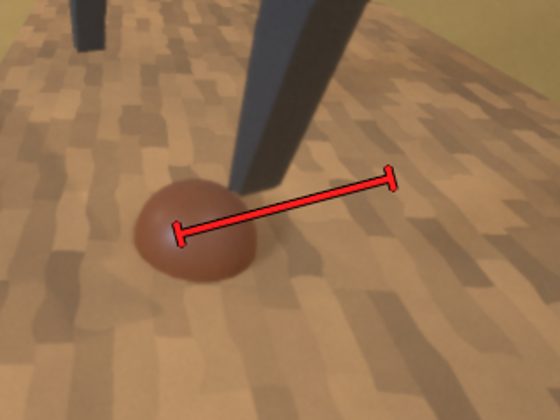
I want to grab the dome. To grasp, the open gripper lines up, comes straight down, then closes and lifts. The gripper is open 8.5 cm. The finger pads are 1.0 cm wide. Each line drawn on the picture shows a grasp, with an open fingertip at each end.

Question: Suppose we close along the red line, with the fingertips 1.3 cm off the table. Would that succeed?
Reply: No
